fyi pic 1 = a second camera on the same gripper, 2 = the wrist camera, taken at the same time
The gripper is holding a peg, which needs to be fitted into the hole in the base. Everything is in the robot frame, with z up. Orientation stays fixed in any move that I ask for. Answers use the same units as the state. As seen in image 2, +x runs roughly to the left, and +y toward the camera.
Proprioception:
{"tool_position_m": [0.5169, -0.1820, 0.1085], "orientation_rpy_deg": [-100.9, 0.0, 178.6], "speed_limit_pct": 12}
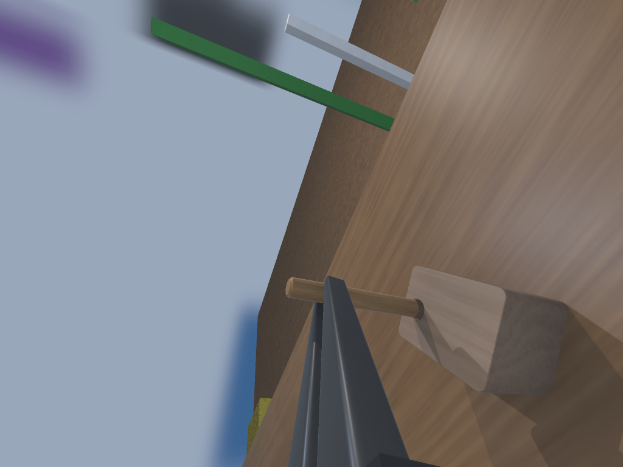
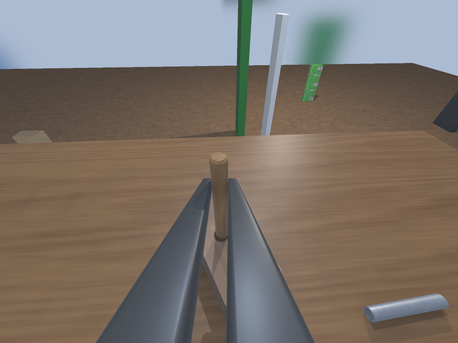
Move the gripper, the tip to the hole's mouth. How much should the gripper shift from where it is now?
[0.0008, 0.0002, -0.0022]
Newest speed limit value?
12%
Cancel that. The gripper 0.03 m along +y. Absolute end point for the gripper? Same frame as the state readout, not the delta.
[0.5169, -0.1520, 0.1085]
